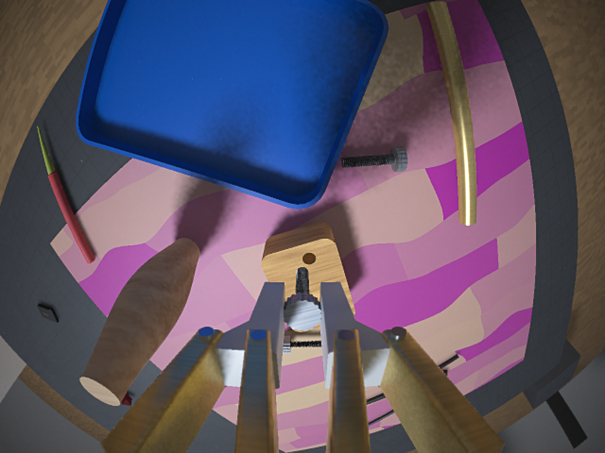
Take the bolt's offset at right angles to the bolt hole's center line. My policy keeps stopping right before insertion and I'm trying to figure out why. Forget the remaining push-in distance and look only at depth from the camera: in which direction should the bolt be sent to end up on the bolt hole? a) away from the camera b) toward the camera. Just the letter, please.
a
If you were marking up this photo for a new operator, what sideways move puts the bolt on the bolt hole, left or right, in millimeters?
Right, 4 mm
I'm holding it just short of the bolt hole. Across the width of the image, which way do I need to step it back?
To the right.
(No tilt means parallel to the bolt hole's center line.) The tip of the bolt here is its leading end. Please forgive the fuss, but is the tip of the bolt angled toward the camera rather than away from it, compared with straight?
No
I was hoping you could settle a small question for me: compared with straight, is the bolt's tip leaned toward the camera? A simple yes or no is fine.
No
